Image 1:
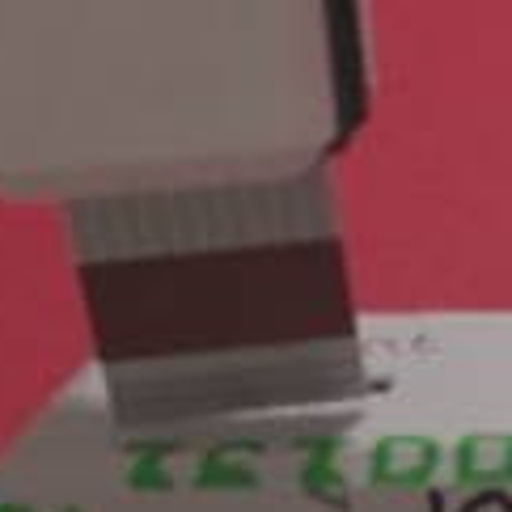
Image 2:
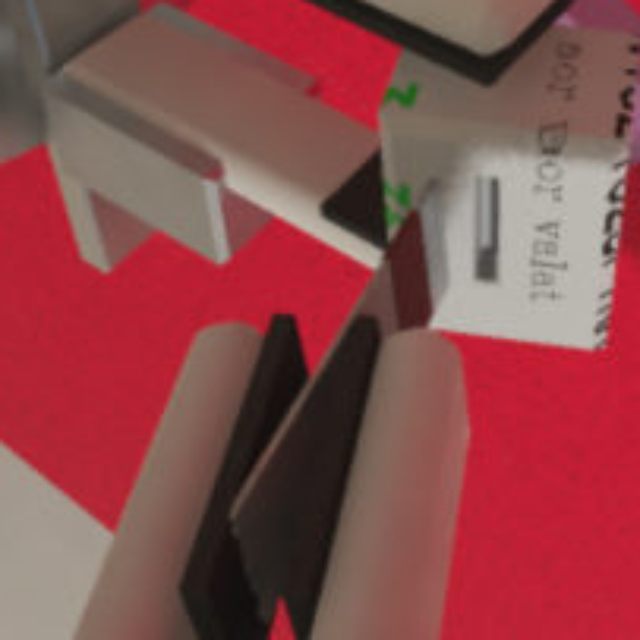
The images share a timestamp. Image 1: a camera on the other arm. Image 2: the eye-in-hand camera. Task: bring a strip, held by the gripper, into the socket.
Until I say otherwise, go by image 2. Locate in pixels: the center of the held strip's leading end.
(440, 233)

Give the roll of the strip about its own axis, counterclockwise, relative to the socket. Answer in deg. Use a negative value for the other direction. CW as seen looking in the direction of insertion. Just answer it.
+4

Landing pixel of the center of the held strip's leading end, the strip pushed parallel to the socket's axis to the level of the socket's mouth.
(441, 228)

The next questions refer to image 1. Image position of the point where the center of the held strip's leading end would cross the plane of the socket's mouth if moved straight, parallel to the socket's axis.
(244, 417)

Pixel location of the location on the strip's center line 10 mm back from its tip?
(209, 247)

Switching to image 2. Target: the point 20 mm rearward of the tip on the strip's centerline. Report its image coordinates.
(339, 410)

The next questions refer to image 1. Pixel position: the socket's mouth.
(262, 386)

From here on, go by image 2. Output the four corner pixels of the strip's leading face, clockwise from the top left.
(429, 178), (439, 180), (450, 284), (441, 282)

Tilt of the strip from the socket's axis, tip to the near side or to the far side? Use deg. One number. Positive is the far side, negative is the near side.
+1

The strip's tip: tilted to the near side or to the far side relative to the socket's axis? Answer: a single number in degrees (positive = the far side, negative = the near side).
+1

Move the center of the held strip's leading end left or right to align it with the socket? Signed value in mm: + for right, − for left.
+4.1

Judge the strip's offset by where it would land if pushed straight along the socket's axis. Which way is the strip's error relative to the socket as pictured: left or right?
Left

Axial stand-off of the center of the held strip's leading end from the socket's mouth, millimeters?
0.6 mm

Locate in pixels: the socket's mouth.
(485, 233)

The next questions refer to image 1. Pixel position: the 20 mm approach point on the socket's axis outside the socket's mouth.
(234, 45)

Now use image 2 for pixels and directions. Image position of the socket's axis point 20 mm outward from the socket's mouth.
(438, 427)

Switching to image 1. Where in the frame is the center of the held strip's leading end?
(243, 407)

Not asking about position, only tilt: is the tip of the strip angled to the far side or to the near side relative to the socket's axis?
Far side

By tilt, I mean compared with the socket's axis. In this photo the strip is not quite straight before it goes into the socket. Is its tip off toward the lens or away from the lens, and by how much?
Away from the lens, 9°

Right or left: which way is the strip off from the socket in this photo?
It's off to the left.

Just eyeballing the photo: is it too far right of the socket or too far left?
It's too far left.
